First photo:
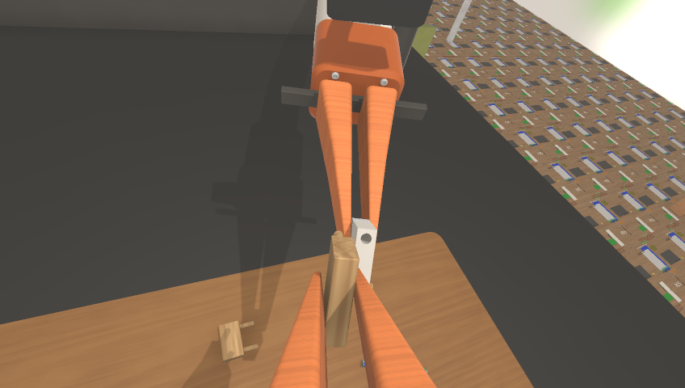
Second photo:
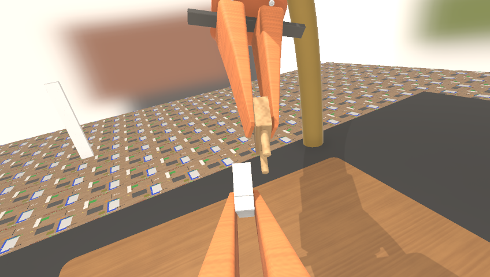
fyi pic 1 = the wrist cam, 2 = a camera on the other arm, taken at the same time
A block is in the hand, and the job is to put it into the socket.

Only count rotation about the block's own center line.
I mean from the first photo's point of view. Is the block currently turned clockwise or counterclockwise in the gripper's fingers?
clockwise
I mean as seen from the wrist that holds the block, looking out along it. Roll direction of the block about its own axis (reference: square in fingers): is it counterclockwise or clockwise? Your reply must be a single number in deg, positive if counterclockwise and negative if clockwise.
-12.5
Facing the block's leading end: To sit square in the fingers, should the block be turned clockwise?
yes
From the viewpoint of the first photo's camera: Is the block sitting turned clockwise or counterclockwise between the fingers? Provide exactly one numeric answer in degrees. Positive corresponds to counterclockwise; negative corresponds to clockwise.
-12.5
